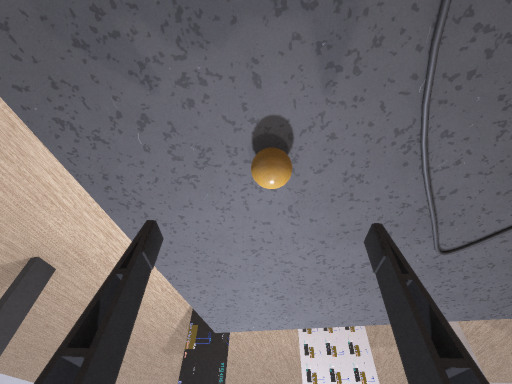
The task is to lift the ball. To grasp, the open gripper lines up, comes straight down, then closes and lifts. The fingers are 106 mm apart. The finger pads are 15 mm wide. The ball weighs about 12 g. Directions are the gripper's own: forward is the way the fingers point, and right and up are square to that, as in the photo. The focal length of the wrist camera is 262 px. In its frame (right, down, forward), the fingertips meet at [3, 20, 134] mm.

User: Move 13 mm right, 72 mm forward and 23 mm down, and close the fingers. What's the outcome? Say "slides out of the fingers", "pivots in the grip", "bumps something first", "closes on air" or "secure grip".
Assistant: slides out of the fingers
